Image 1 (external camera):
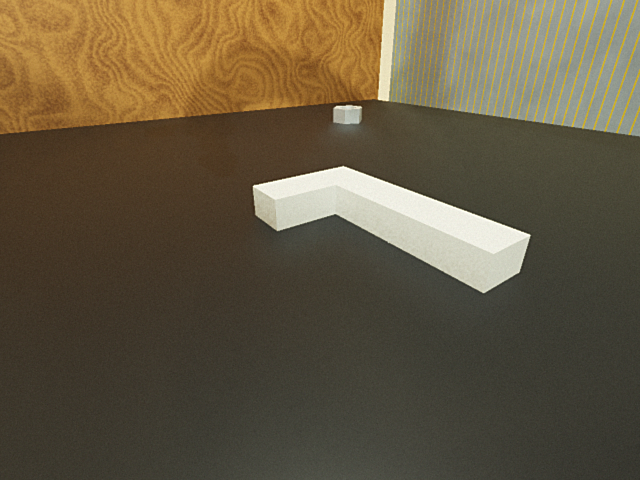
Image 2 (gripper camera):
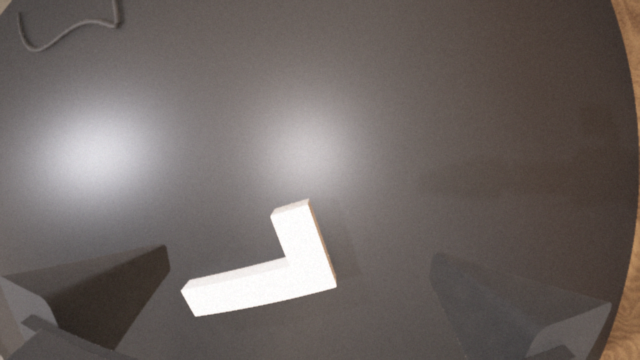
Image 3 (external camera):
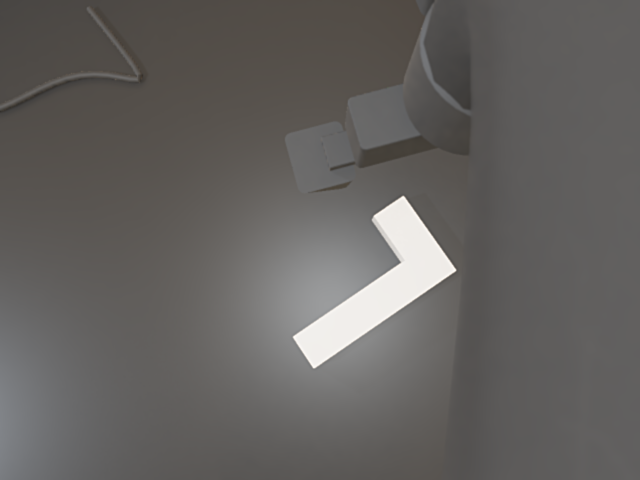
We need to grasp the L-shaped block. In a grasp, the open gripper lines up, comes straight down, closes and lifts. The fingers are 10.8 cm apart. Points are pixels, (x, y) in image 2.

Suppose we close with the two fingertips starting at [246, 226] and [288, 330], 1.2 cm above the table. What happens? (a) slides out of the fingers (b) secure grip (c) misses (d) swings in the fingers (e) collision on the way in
b
